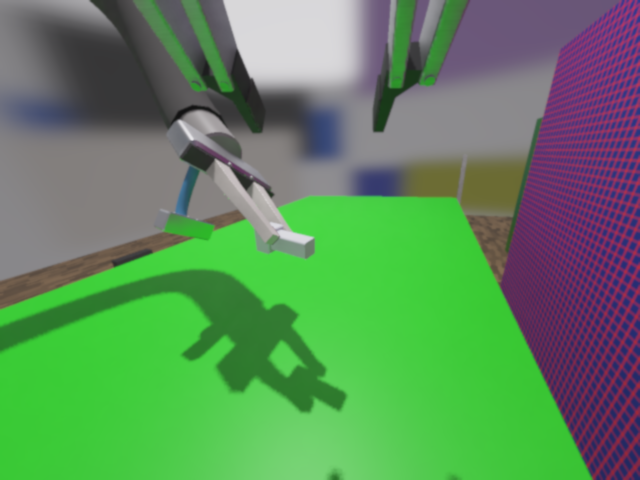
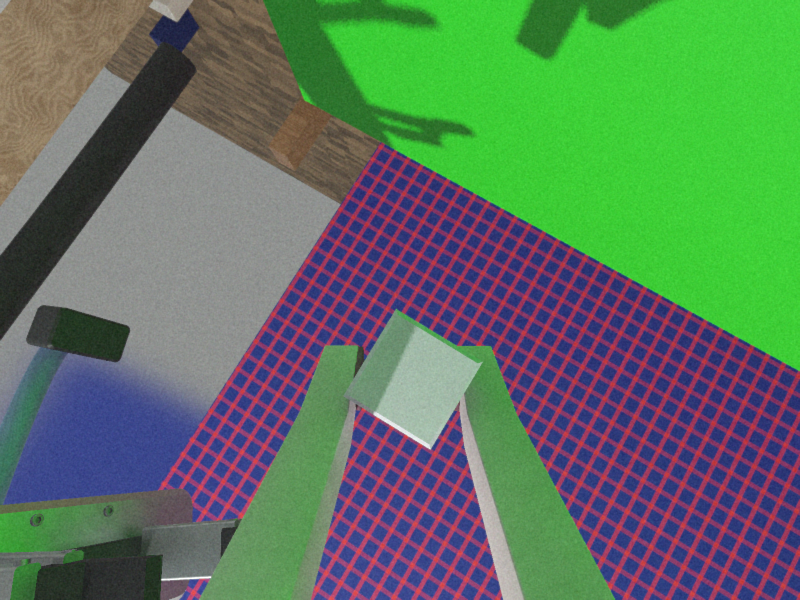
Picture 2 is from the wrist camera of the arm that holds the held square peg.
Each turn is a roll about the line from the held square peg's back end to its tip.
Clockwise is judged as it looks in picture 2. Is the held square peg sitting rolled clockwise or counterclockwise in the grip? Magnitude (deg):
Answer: clockwise, 31°
